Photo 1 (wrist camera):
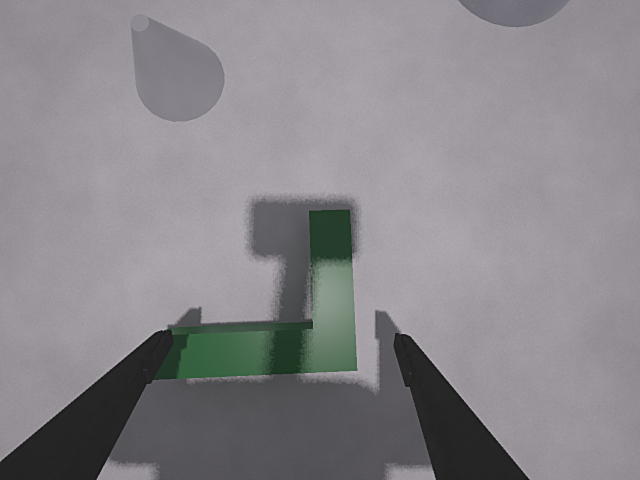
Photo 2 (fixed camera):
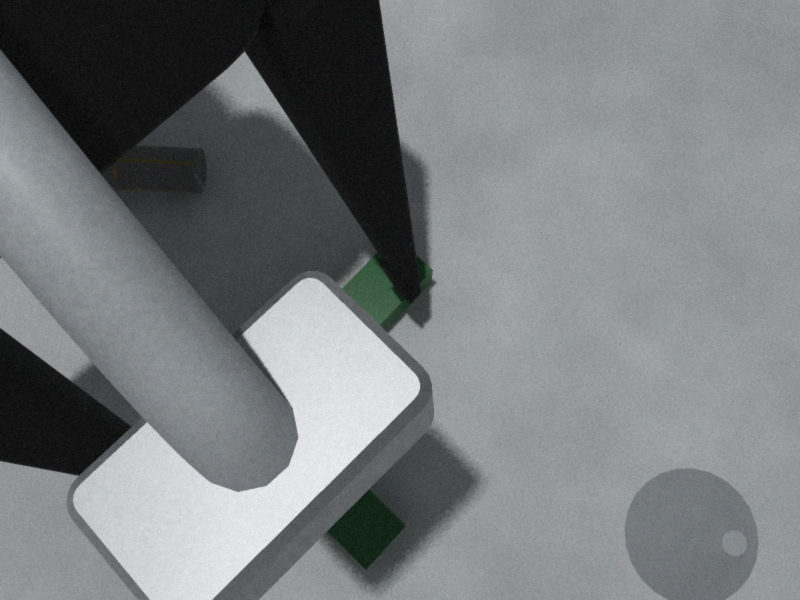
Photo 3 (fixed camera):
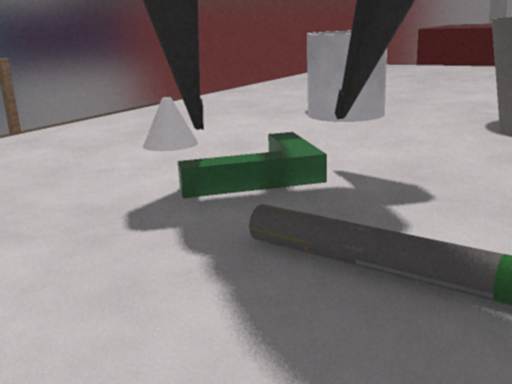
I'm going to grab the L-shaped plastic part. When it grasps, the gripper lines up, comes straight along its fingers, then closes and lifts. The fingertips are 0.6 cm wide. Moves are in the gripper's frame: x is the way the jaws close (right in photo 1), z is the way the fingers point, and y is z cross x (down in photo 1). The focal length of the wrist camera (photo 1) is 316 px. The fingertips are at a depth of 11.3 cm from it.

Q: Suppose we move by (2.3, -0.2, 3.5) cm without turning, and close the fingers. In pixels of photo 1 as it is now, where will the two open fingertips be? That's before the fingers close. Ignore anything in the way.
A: (254, 279) and (426, 282)

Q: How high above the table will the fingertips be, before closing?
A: 0.6 cm

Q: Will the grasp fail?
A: No.

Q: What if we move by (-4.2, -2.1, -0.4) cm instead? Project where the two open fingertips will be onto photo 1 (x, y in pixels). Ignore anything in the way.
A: (19, 290) and (273, 294)
